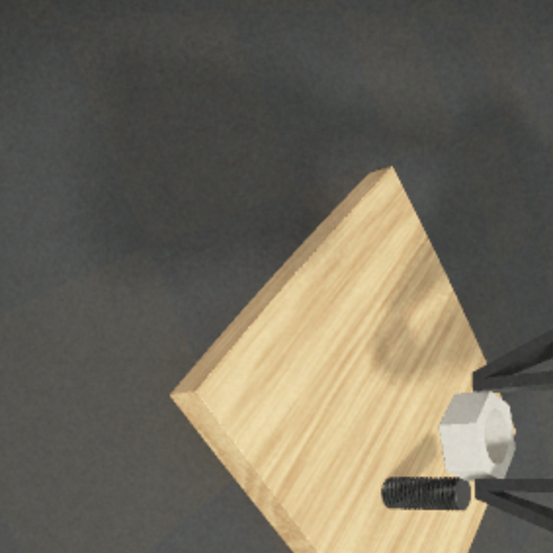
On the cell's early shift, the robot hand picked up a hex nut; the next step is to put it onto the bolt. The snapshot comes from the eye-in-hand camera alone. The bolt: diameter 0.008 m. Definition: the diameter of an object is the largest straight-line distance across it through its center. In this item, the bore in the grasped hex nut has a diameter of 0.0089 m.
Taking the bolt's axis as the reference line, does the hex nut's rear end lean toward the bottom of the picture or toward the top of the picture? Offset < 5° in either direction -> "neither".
neither
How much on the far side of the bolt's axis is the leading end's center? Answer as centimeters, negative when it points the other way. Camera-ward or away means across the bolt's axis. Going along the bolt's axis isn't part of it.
-3.9
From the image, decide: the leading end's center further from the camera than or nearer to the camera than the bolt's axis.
Nearer
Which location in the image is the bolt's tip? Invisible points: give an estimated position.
(464,493)
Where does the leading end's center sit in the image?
(459,438)
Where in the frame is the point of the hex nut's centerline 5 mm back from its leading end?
(486,437)
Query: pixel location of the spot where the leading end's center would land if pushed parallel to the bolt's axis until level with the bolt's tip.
(361,442)
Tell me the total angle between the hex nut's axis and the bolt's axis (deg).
0°
